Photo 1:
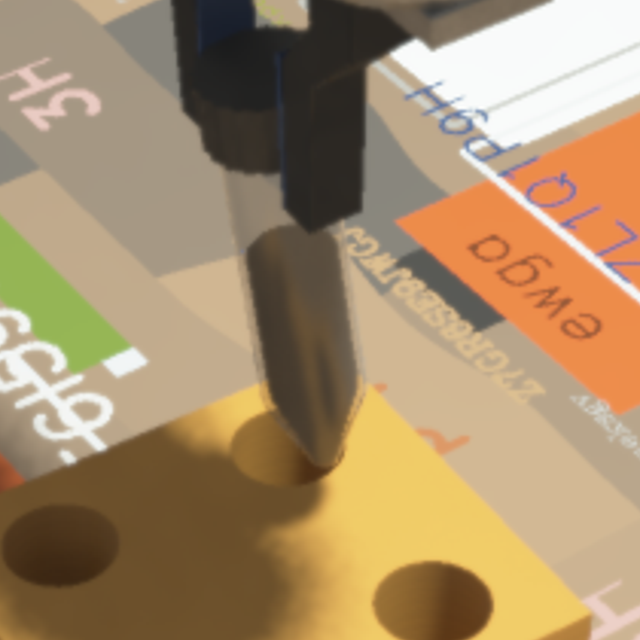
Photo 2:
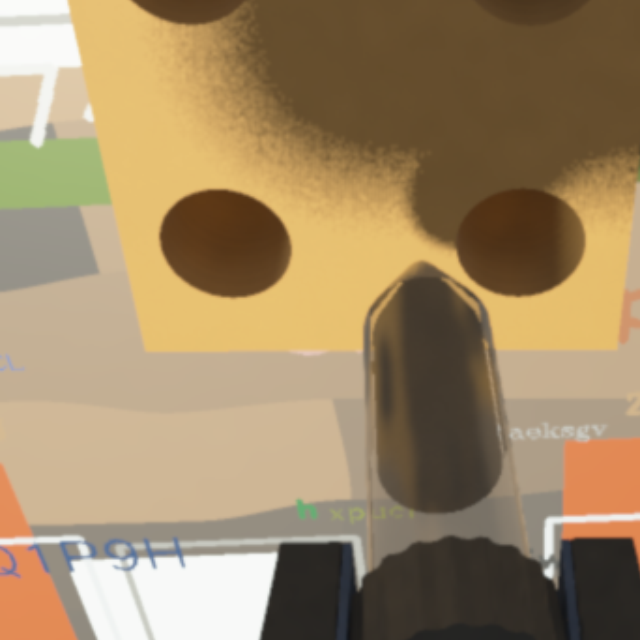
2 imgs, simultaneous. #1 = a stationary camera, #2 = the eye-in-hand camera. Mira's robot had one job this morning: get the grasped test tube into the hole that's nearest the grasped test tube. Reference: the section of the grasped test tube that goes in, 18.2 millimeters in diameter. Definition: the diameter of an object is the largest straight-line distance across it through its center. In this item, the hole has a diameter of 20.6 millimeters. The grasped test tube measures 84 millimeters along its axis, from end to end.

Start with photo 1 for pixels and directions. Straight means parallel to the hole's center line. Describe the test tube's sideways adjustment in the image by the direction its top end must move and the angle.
Right, 7°
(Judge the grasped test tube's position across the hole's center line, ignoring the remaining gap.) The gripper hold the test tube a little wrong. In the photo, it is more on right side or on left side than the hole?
Right side
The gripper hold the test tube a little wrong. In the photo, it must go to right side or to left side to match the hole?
Left side
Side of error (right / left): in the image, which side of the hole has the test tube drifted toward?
Right
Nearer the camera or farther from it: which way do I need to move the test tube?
Farther from it.
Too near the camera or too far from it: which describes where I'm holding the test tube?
Too near the camera.
